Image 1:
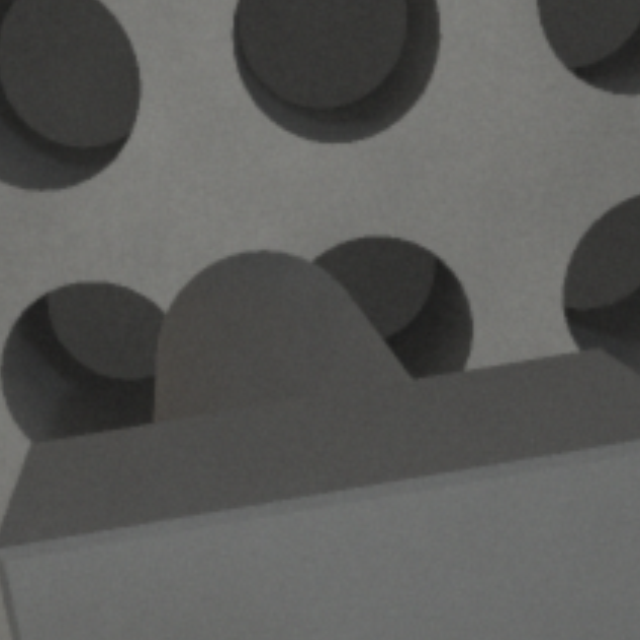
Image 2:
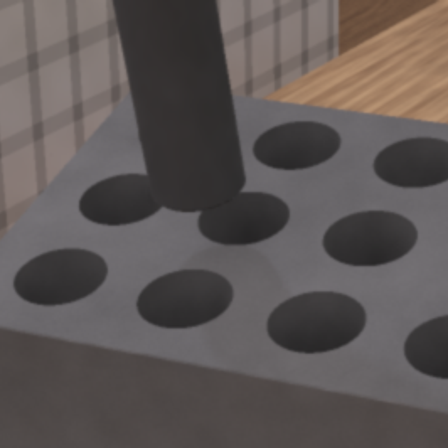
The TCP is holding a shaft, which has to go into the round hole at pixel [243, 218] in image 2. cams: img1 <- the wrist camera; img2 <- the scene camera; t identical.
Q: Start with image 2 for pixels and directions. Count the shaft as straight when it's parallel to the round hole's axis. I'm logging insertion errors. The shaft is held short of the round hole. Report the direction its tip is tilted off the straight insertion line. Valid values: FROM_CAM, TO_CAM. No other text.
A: TO_CAM
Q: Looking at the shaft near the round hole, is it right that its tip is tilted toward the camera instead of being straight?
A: Yes
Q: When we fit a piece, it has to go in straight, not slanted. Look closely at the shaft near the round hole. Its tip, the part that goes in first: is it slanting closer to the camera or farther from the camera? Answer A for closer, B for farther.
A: A
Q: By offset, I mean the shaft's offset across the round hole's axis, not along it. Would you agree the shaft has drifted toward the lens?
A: Yes
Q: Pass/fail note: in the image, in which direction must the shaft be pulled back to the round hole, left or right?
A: Right
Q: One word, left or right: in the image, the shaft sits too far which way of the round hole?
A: left
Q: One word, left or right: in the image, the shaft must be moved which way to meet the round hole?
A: right
